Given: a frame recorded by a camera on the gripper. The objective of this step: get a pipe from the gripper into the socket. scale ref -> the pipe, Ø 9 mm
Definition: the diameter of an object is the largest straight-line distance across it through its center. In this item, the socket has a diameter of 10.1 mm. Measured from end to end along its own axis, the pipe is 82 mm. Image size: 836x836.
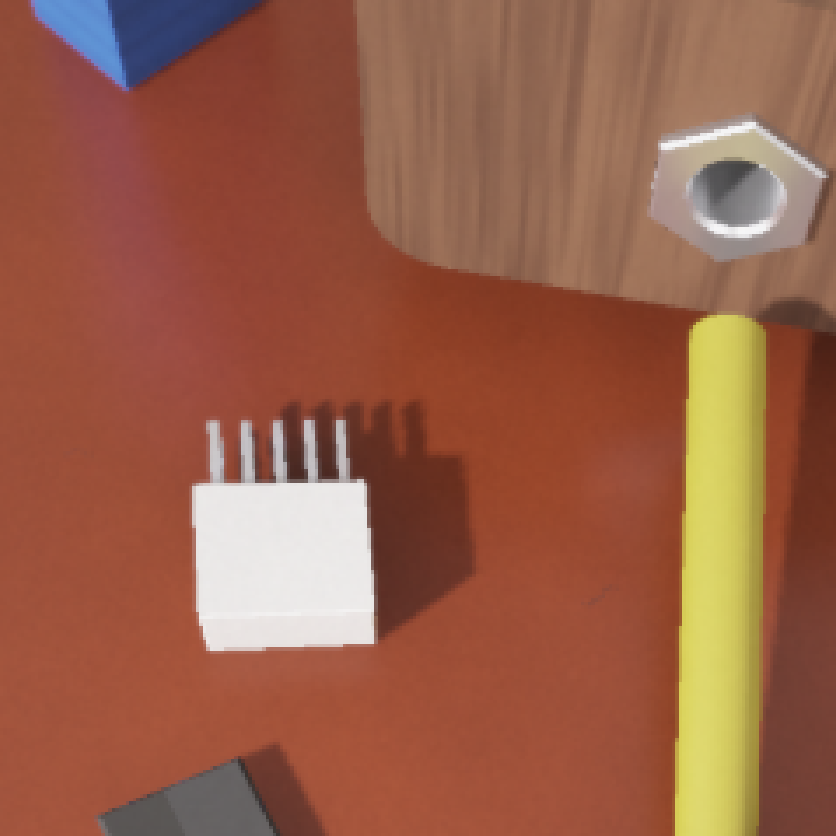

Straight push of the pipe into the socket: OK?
No. Swing the pipe's back end 2° to the left and 5° toward the viewer, pivoting on its leading end. Move the pipe 14.0 mm toward the viewer. Then slide it straight in.
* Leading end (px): (728, 337)
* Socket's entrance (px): (735, 199)
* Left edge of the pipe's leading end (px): (690, 336)
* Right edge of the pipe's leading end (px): (766, 339)
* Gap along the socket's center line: 7.4 mm
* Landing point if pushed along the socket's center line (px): (731, 287)
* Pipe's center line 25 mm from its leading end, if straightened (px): (715, 520)
